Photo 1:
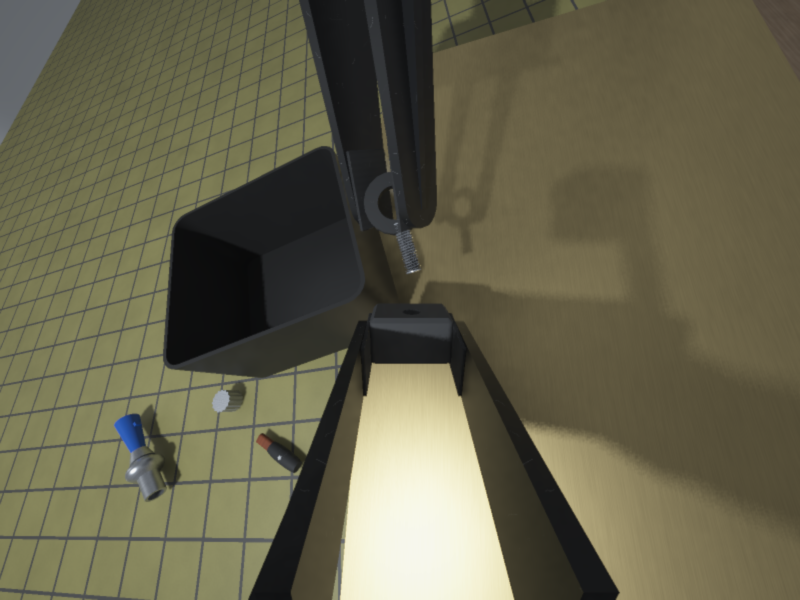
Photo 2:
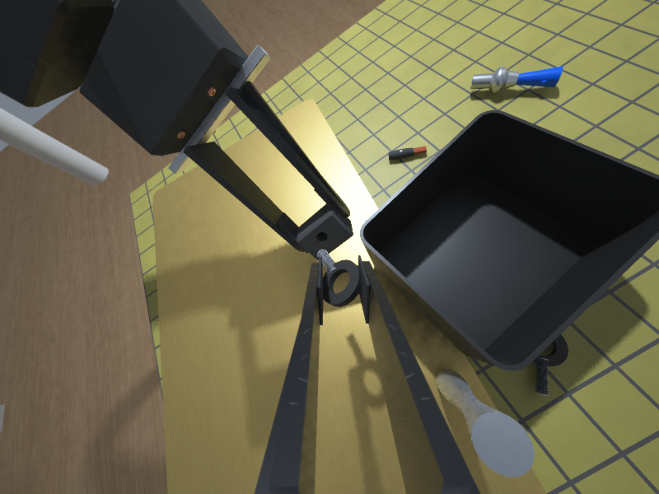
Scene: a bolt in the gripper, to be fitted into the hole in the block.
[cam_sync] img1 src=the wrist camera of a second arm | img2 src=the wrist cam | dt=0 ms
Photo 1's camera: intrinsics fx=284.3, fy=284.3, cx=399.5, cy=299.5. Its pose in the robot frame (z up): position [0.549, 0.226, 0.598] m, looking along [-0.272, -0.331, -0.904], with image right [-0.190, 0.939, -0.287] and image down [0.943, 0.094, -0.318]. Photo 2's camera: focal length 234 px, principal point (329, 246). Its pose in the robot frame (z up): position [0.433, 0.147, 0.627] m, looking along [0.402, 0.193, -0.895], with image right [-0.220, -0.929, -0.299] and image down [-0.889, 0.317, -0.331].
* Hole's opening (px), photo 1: (411, 311)
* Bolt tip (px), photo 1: (414, 271)
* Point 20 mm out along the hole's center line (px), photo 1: (412, 272)
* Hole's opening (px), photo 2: (322, 237)
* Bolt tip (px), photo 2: (322, 253)
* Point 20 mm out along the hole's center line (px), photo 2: (321, 251)
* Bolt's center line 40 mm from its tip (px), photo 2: (345, 289)
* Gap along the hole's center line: 20 mm
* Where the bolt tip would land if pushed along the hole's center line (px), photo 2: (322, 238)
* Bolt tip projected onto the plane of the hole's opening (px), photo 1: (413, 311)

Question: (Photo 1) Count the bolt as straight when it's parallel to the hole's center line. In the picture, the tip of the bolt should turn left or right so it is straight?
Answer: left

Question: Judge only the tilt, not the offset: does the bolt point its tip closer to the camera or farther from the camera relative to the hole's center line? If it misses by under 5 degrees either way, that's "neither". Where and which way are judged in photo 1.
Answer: Closer

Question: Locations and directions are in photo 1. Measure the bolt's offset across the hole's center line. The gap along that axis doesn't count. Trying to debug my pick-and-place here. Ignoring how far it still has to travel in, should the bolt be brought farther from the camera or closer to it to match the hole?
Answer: Closer

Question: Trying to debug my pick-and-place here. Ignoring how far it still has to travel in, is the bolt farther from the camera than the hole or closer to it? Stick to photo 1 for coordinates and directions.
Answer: Farther
